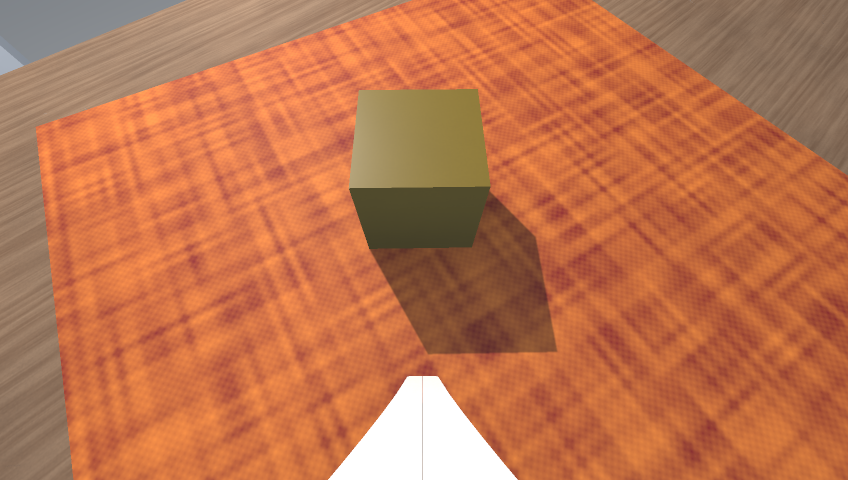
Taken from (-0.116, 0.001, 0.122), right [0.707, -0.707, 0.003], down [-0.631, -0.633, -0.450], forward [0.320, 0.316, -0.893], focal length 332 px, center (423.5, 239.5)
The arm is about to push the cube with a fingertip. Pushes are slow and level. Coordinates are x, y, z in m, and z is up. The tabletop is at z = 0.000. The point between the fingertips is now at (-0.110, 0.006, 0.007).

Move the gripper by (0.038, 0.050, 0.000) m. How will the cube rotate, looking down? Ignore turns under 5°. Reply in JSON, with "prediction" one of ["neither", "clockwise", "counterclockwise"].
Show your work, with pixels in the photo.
The push goes from (422, 379) to (403, 213).
In the photo, it goes mostly up.
The center of mass is at (419, 174). Projected to the push's height, it's at (419, 195).
The push's line passes left of the center of mass.
Pushing up, left of the center of mass, turns it clockwise.
Answer: {"prediction": "clockwise"}

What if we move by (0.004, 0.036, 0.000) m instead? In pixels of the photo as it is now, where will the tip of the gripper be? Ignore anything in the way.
(359, 296)
